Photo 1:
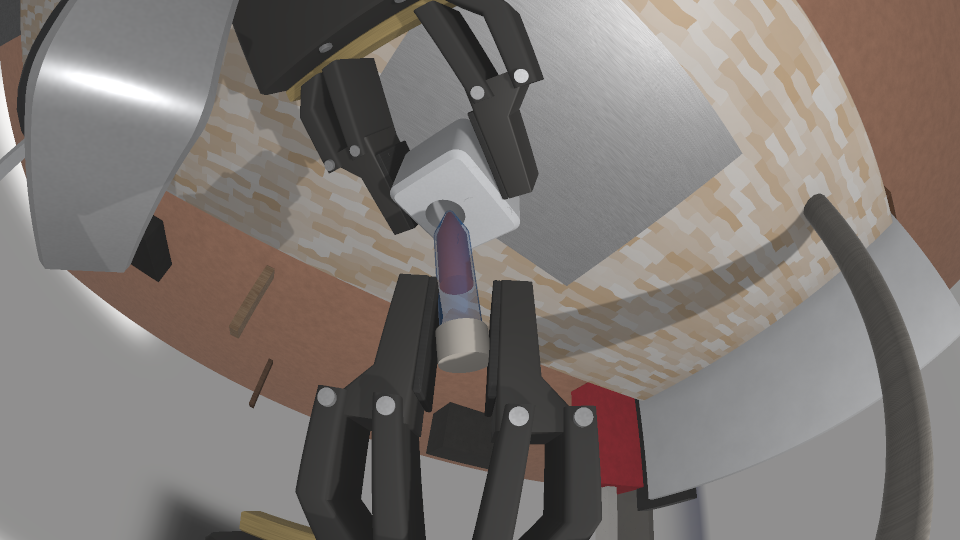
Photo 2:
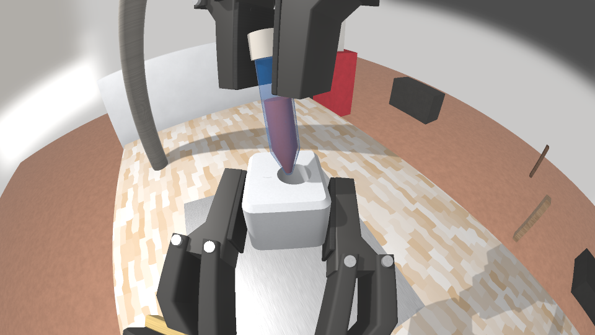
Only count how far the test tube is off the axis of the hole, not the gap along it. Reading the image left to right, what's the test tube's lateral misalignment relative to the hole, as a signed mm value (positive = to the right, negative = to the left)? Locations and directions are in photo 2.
-2.2 mm
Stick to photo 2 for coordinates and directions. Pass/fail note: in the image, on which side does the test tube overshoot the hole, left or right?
Left
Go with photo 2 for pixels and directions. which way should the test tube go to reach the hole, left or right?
right
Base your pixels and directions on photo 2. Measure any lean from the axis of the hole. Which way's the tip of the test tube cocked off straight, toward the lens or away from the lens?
Toward
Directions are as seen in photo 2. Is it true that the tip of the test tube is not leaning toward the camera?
No
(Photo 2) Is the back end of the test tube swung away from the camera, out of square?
Yes
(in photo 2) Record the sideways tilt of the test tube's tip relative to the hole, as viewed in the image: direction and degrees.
Right, 6.7°
